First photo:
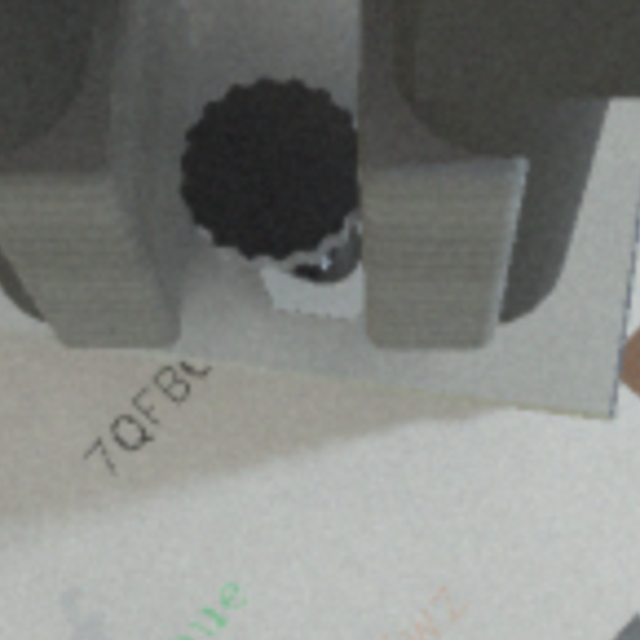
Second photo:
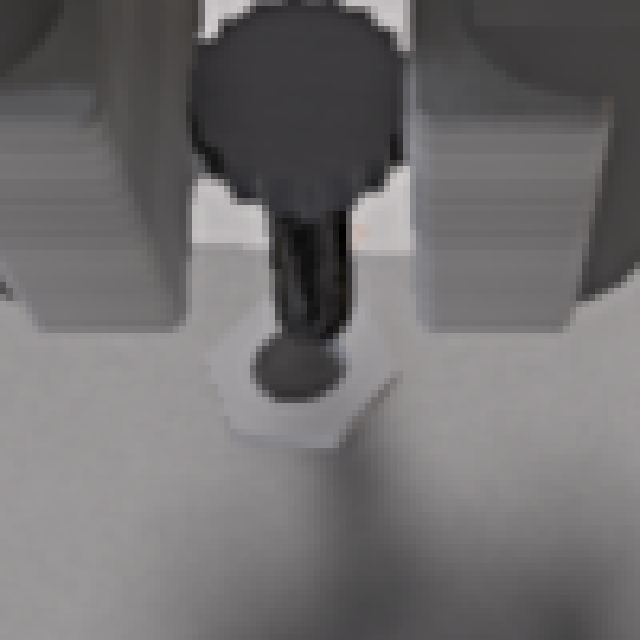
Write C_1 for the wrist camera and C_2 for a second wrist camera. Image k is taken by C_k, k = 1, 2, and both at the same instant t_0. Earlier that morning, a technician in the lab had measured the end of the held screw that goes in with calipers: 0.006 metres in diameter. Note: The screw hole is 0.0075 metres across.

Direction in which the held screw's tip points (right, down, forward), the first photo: [0.03, 0.22, 0.97]
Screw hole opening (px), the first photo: (324, 246)
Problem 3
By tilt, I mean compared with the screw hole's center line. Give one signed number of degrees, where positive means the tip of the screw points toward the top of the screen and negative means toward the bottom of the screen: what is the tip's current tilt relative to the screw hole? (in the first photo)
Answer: -10.3
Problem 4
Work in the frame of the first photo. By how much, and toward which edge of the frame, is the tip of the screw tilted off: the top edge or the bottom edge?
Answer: 10.3° toward the bottom edge
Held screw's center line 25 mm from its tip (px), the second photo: (303, 124)
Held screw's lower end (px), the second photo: (314, 312)
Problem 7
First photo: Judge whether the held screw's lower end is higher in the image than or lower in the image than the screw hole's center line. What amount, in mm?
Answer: Lower, 1 mm
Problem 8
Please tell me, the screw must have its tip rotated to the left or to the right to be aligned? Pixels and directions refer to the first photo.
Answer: To the left.
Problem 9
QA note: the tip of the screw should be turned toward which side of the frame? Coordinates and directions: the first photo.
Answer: Left
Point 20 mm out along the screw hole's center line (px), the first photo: (335, 238)
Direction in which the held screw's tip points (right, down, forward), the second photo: [-0.03, 0.53, 0.85]
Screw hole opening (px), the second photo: (299, 364)
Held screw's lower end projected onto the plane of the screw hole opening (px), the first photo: (304, 251)
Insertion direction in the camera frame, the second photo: [0.09, 0.67, 0.74]
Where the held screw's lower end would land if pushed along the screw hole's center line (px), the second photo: (324, 356)
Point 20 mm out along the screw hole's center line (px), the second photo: (256, 187)
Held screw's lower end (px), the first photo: (306, 250)
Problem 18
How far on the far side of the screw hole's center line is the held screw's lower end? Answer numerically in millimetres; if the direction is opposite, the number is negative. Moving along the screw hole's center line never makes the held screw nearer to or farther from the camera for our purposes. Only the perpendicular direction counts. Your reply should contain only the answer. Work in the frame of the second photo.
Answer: 0
